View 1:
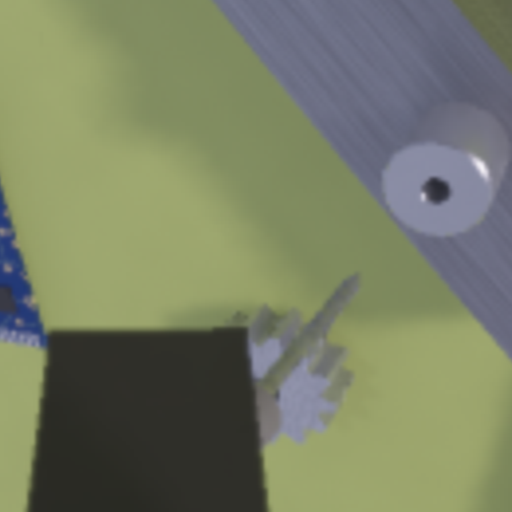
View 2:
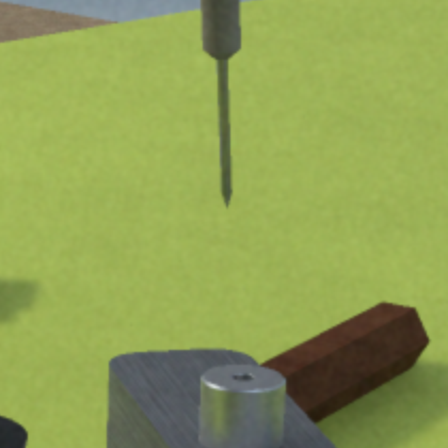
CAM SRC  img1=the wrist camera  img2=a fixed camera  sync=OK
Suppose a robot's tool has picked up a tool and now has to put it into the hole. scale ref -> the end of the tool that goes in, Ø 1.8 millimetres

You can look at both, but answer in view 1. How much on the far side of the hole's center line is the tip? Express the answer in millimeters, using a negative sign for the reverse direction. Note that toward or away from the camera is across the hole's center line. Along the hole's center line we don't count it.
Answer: -8.1

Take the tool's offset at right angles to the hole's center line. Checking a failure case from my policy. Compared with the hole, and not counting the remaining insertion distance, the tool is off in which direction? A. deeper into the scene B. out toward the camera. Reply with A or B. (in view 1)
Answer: B

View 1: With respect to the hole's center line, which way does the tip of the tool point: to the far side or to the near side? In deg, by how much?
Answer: 8° to the far side

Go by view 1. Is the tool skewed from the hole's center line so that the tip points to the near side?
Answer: No
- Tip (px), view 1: [359, 274]
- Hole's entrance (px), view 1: [435, 190]
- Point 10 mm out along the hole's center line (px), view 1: [413, 231]
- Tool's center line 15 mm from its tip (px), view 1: [305, 341]
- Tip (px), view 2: [227, 207]
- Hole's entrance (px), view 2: [243, 377]
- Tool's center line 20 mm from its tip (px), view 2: [223, 93]
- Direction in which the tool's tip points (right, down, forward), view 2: [0.03, 0.92, 0.40]
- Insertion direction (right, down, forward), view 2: [-0.04, 0.96, 0.26]
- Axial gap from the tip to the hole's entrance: 31.8 mm
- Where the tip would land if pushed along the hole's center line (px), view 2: [219, 390]
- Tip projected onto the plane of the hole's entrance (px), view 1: [442, 133]

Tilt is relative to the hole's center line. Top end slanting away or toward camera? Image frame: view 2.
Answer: toward

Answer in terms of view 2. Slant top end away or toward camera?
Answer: away
